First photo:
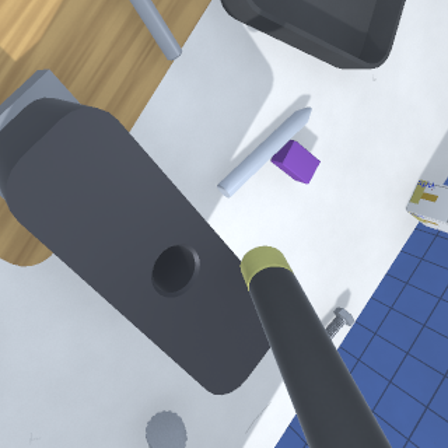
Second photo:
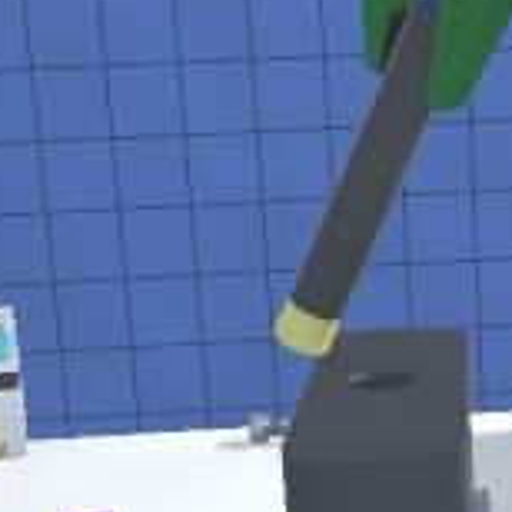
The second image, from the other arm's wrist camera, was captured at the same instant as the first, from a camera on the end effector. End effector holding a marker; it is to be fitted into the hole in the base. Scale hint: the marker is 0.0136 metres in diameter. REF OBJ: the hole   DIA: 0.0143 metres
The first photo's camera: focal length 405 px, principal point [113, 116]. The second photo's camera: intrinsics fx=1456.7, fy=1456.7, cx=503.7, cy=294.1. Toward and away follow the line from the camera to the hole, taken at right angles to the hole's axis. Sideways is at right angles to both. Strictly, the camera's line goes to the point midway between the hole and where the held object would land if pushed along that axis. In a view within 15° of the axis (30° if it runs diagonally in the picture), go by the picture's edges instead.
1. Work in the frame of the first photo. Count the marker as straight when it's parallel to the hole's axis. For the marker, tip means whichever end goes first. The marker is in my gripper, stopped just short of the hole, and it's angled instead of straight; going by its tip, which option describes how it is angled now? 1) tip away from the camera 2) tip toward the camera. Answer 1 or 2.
1
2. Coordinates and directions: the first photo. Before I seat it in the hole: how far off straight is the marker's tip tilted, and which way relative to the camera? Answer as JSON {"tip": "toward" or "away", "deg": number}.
{"tip": "away", "deg": 12}
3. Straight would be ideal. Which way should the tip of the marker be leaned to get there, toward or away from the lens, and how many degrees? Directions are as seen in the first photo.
Toward the lens, 12°
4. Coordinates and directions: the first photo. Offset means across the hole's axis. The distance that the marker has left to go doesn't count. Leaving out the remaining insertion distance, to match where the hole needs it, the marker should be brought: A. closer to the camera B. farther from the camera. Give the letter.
A
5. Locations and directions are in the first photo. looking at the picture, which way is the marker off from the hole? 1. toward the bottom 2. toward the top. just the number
2
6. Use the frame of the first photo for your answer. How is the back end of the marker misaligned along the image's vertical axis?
Tilted down
